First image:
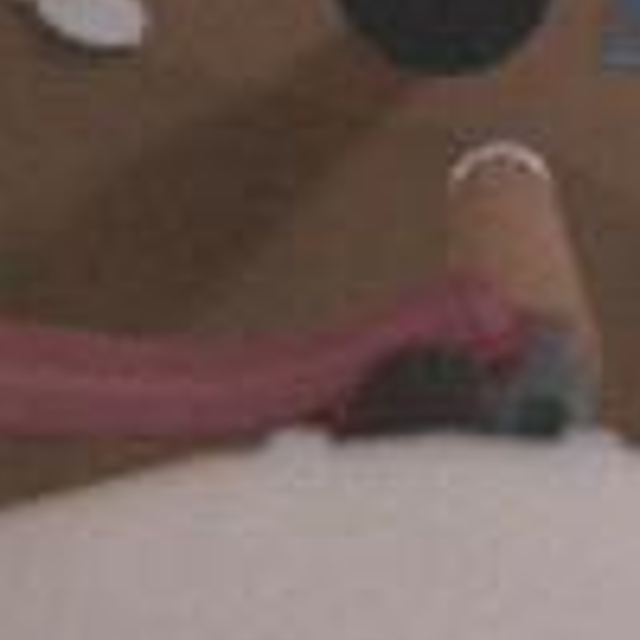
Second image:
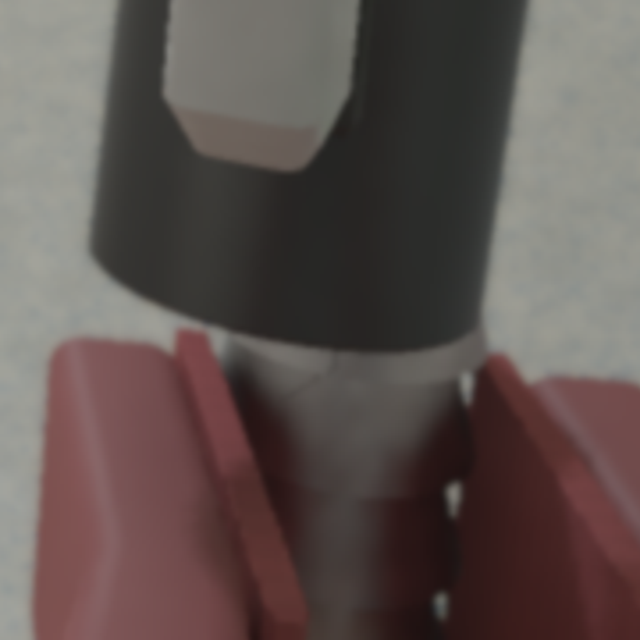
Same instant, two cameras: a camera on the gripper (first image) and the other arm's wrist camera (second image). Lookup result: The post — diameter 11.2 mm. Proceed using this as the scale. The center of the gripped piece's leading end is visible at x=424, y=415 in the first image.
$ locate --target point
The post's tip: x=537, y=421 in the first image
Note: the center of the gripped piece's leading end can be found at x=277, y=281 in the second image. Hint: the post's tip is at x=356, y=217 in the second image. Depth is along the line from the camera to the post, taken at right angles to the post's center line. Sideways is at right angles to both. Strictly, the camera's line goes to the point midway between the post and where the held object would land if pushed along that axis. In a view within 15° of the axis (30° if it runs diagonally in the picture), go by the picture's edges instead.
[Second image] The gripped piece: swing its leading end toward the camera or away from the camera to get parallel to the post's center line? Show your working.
If it were straight, the gripped piece would be seen about 68° from end-on
It's seen about 72° from end-on
Its tail end leans 72 - 68 = 4° away from the camera, so its leading end points toward the camera
=> away
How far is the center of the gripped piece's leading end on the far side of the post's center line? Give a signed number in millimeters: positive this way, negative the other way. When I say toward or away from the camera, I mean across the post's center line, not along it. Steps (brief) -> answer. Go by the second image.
The second image: leading end at x=277, y=281, post at x=356, y=217
The first image: leading end at x=424, y=415, post at x=537, y=421
Let g be the gap along the axis, d the offset away from the second image's camera, and s the offset to the right in the second image
s ≈ -2.6 mm
In the second image it looks -2.8 mm out along the axis: 0.94 g + 0.35 d + 0.01 s = -2.8
In the first image it looks -10.0 mm across the axis (right is positive): 1.0 d + 0.02 s = -10.0
Solving: g = 0.8 mm, d = -9.9 mm
=> -9.9
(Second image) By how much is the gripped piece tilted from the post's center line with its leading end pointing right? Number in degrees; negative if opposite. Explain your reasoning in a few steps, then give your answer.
Leading end at x=277, y=281
10 mm back along its center line: x=312, y=21
If it were straight, that would be at x=302, y=25
The difference has a component of 9.0 px right
At about 29.26 px/mm, that's 9.0 / 29.26 = 0.3 mm
Its tail end leans asin(0.3 / 10) = 2° that way, so its leading end points left
=> -2
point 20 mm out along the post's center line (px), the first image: x=548, y=488
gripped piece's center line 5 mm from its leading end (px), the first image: x=429, y=431
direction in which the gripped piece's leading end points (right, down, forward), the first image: [-0.10, -0.26, 0.96]
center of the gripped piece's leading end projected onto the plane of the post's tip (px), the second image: x=275, y=300
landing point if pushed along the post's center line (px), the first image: x=424, y=413
